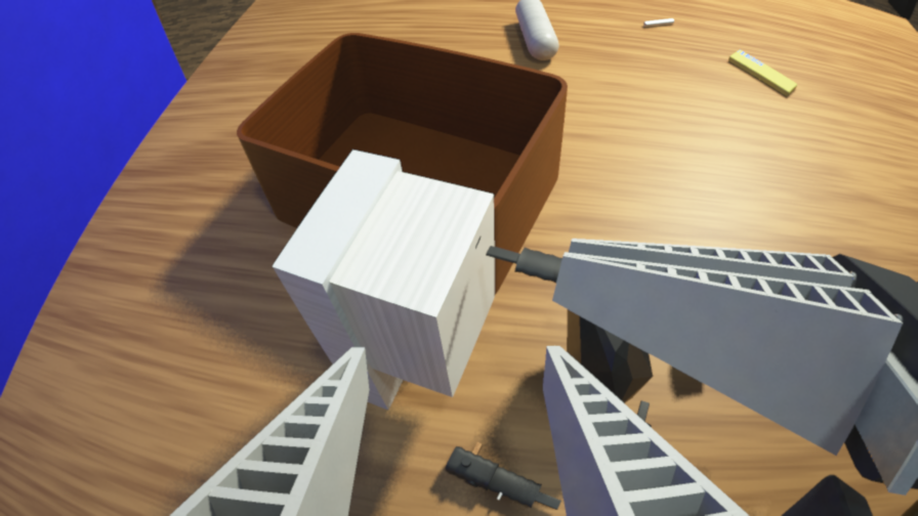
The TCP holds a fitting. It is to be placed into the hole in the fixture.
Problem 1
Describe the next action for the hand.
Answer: Turn the fitting 15.9° anticlockwise, as seen from its rear end. Move the fitting 1.4 mm toward the top of the picture. Then push it straight in.
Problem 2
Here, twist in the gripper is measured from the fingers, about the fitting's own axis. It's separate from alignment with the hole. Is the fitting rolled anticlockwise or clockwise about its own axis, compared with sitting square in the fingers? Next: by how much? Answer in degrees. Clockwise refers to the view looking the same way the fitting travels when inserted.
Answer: Unclear from this view: somewhere between 15.0° anticlockwise and 48.0° anticlockwise. I'd look again from closer, or from another side.
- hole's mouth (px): x=478, y=242
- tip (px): x=488, y=250
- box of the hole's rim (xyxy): [475, 235, 480, 249]
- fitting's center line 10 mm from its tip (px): x=523, y=260
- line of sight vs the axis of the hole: 76.6°
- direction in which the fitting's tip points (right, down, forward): [-0.93, -0.26, 0.27]
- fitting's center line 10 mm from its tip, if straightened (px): x=523, y=260
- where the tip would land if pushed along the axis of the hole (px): x=476, y=247
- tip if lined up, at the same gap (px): x=489, y=245
